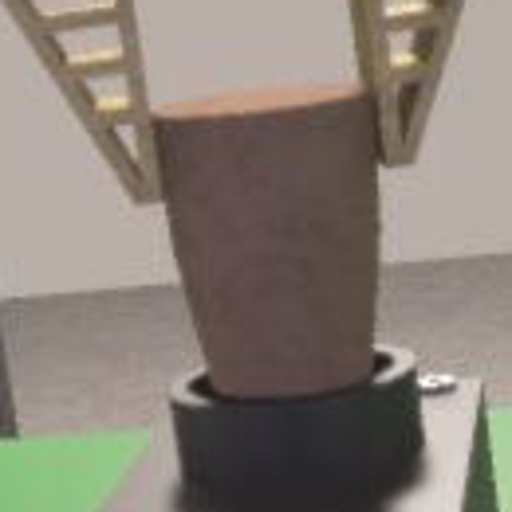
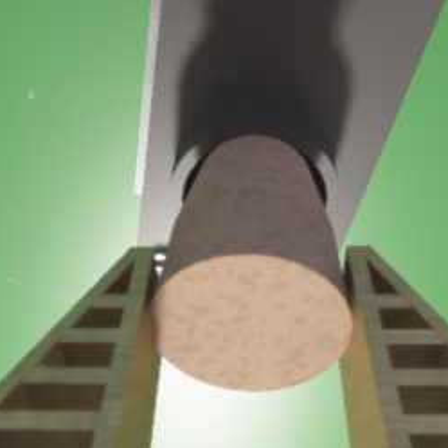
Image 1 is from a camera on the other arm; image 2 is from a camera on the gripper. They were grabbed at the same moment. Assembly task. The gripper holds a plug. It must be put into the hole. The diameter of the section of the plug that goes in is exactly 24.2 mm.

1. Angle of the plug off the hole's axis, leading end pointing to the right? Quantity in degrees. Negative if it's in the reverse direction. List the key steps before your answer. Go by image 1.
Leading end at (291, 376)
30 mm back along its center line: (263, 125)
If it were straight, that would be at (255, 125)
The difference has a component of 7.6 px to the right
At about 8.75 px/mm, that's 7.6 / 8.75 = 0.9 mm
Its back end leans asin(0.9 / 30) = 2° that way, so its leading end points to the left
Answer: -2

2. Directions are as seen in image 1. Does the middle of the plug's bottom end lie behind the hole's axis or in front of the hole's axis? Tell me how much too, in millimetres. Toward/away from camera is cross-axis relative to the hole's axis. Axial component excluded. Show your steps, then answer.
Image 1: leading end at (291, 376), hole at (290, 373)
Image 2: leading end at (254, 185), hole at (254, 202)
Let g be the gap along the axis, d the offset away from image 1's camera, and s the offset to the right in image 1
s ≈ 0.1 mm
In image 1 it looks -0.4 mm out along the axis: 0.98 g + 0.22 d = -0.4
In image 2 it looks -2.8 mm out along the axis: 0.59 g + 0.81 d - 0.05 s = -2.8
Solving: g = 0.4 mm, d = -3.8 mm
Answer: 3.8 mm in front
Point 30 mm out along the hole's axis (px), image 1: (254, 126)
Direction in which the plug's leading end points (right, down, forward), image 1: [0.13, 0.98, 0.16]
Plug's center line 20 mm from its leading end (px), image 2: (251, 263)
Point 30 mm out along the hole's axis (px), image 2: (255, 332)
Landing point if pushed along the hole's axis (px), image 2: (254, 184)
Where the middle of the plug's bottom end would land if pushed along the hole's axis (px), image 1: (292, 380)

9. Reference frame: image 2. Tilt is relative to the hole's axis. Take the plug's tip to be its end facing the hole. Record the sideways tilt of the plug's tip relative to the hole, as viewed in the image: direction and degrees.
Right, 2°

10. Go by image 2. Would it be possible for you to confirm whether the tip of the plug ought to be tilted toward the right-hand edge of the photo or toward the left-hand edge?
It ought to be tilted toward the left-hand edge.
